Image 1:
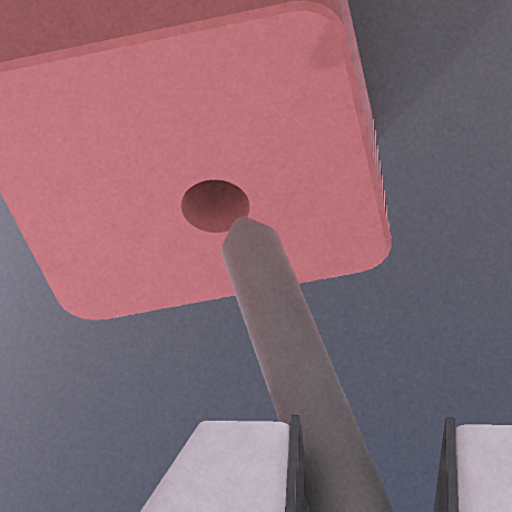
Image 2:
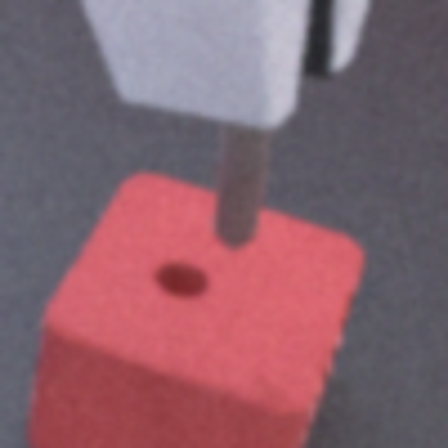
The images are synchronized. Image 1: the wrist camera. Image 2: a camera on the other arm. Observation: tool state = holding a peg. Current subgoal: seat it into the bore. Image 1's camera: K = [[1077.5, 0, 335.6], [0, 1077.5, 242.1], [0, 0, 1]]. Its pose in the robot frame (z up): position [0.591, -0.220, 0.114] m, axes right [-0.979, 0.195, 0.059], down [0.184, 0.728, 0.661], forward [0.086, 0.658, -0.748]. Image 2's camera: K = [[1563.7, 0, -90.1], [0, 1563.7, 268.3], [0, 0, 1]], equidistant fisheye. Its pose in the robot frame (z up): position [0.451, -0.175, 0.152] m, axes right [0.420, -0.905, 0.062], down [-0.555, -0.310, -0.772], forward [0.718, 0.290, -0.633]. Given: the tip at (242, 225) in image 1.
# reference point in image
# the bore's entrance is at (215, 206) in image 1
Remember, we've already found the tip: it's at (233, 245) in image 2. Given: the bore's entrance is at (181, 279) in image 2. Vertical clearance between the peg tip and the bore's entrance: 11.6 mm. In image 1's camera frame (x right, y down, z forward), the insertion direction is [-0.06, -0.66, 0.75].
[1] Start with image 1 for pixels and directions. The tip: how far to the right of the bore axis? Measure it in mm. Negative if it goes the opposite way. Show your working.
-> Tip at (242, 225), bore at (215, 206)
Gap along the axis ≈ 11.6 mm
Pushed straight in, it lands at (243, 153)
Its miss has a component of 26.2 px to the right
Scale that way ≈ 9.39 px/mm
Offset = 26.2 / 9.39 = 2.8 mm
So: +2.8
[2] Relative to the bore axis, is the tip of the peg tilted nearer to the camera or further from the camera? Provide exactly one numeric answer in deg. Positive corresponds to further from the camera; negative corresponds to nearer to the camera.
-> +1
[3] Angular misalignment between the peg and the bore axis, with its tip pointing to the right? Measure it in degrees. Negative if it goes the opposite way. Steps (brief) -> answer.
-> Tip at (242, 225)
30 mm back along its center line: (334, 465)
If it were straight, that would be at (239, 480)
The difference has a component of 94.2 px to the right
At about 13.07 px/mm, that's 94.2 / 13.07 = 7.2 mm
Its rear end leans asin(7.2 / 30) = 14° that way, so its tip points to the left
So: -14
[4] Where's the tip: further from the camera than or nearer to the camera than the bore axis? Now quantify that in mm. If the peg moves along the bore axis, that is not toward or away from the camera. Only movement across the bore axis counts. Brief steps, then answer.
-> Image 1: tip at (242, 225), bore at (215, 206)
Image 2: tip at (233, 245), bore at (181, 279)
Let g be the gap along the axis, d the offset away from image 1's camera, and s the offset to the right in image 1
s ≈ 2.8 mm
In image 1 it looks 1.7 mm out along the axis: 0.64 g + 0.77 d - 0.01 s = 1.7
In image 2 it looks 5.4 mm across the axis (right is positive): -0.9 d - 0.43 s = 5.4
Solving: g = 11.5 mm, d = -7.3 mm
So: 7.3 mm nearer
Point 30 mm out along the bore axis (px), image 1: (207, 422)
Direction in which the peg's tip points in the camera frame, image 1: [-0.30, -0.63, 0.72]
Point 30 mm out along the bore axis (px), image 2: (222, 90)
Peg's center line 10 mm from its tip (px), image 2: (239, 192)
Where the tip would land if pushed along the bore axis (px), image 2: (216, 314)
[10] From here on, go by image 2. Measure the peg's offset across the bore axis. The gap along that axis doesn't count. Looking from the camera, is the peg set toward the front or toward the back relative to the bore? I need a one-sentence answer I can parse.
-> It is set toward the front.
